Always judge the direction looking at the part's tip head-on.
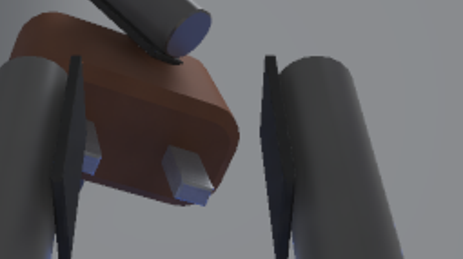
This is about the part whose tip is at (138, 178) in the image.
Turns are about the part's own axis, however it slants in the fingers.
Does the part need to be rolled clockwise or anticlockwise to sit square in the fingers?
clockwise
